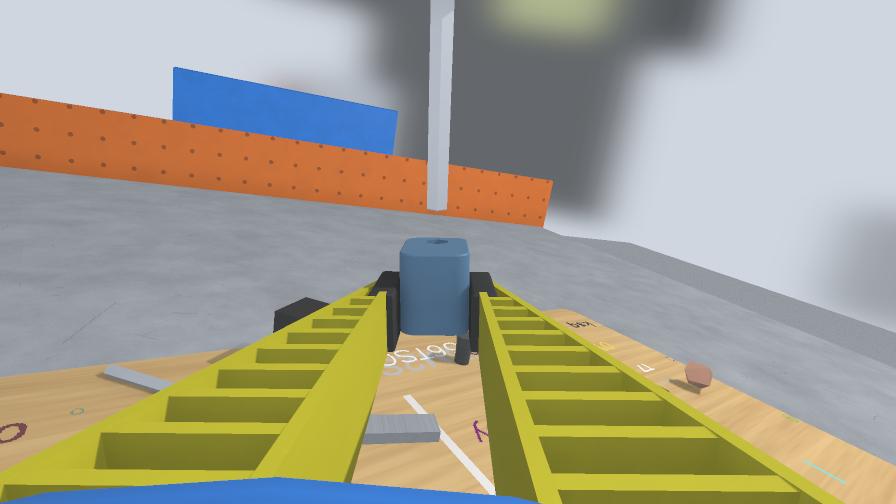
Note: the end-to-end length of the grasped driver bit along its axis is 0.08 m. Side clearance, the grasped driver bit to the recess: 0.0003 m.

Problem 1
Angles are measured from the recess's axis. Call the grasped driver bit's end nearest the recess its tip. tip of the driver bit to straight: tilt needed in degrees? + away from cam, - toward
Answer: -9°
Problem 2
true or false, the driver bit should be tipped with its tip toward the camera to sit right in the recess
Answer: true
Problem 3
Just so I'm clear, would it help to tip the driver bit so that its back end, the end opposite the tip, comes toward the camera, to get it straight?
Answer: No
